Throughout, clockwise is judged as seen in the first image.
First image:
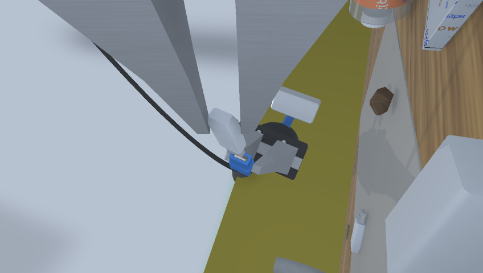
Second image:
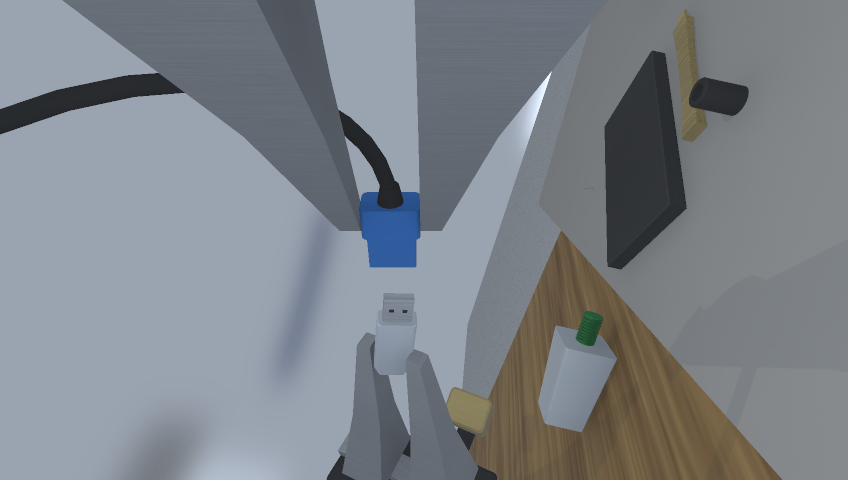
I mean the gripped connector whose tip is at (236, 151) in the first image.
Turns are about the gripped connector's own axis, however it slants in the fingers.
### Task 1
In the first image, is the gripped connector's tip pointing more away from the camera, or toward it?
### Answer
away
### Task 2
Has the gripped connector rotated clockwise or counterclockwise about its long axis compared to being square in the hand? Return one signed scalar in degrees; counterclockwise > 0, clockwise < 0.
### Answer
-30.4
